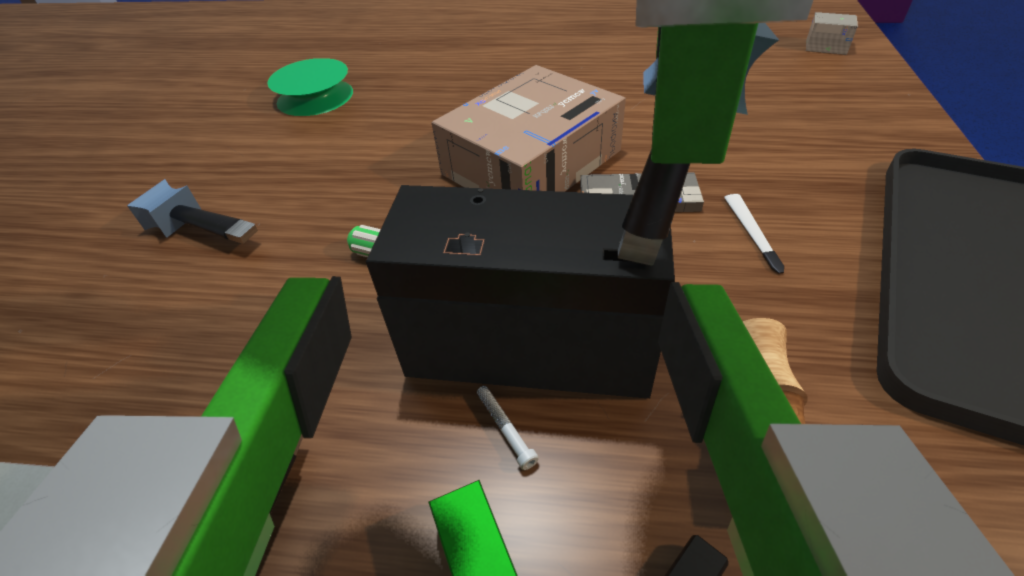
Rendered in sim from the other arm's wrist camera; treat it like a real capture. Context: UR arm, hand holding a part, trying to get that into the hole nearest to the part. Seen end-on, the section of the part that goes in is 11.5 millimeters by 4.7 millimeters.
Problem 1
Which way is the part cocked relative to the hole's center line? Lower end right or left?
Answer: Left
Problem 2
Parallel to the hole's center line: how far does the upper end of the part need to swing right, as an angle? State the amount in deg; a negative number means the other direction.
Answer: -9.4
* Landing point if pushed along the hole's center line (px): [634, 262]
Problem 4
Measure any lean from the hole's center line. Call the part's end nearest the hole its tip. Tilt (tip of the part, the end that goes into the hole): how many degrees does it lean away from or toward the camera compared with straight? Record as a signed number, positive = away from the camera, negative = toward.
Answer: -10.3°
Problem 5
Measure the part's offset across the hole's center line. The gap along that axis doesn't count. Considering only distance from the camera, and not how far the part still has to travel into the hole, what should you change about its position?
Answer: Move it farther from the camera
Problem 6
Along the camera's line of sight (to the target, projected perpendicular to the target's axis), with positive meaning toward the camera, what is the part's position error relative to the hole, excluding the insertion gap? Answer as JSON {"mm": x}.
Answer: {"mm": 2.9}
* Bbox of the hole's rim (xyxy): [603, 249, 640, 261]
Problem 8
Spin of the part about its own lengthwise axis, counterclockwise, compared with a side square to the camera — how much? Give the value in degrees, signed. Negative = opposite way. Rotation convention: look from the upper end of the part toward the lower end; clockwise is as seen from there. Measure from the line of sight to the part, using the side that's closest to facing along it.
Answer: 10.4
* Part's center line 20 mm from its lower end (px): [653, 204]
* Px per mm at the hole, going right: 3.1
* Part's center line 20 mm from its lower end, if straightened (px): [642, 209]
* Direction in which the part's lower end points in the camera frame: [-0.15, 0.77, 0.62]
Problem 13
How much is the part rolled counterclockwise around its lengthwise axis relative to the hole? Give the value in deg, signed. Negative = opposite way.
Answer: -2.2
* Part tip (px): [635, 258]
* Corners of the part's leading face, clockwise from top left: [618, 250], [651, 257], [652, 265], [618, 258]
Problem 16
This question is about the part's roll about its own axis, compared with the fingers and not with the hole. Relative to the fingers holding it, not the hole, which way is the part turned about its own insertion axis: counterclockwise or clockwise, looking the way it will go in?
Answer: Clockwise
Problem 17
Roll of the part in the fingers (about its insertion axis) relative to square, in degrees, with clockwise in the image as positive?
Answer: 3.8°
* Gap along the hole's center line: 2.1 mm
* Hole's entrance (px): [621, 255]
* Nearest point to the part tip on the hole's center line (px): [622, 250]
